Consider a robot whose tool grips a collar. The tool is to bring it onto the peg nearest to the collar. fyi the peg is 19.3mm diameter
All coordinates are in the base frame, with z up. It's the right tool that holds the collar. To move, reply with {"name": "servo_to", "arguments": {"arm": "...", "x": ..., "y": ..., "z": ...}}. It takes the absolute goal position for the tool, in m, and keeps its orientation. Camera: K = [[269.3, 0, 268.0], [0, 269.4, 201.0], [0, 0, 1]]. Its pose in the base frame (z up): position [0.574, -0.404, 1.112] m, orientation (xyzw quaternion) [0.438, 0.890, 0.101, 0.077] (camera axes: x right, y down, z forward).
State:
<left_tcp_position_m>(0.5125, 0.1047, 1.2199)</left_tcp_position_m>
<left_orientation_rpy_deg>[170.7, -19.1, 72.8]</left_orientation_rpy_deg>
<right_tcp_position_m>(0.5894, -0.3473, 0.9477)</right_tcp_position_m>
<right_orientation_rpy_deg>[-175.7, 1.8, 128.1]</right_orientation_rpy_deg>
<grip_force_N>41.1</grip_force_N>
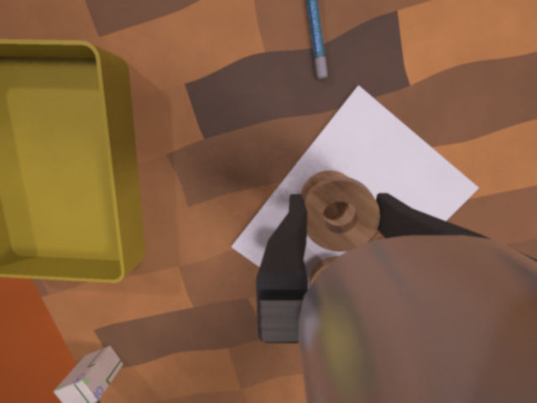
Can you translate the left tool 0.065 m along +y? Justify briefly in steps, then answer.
Now at (0.5125, 0.1047, 1.2199)
Move by (0.0000, 0.0650, 0.0000)
x: 0.5125 + 0.0000 = 0.5125
y: 0.1047 + 0.0650 = 0.1697
z: 1.2199 + 0.0000 = 1.2199
Final answer: {"name": "servo_to", "arguments": {"arm": "left", "x": 0.5125, "y": 0.1697, "z": 1.2199}}

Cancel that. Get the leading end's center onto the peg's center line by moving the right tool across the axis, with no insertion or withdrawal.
{"name": "servo_to", "arguments": {"arm": "right", "x": 0.5907, "y": -0.3452, "z": 0.9477}}

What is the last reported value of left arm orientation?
[170.7, -19.1, 72.8]
